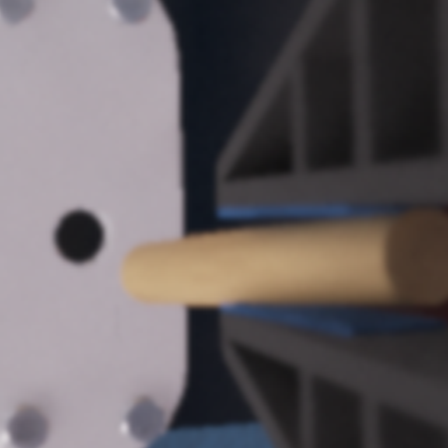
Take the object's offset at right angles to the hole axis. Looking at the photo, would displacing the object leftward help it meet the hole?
Yes
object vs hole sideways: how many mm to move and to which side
3.4 mm, left
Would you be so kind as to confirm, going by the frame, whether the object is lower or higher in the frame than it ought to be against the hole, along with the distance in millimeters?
Lower, 3.3 mm
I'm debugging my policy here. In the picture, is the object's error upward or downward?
Downward
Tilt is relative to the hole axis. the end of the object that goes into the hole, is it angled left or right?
left
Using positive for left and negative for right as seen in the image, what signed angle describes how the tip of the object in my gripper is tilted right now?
5.4°
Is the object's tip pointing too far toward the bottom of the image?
Yes
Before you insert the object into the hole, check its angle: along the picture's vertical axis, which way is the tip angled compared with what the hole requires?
Down
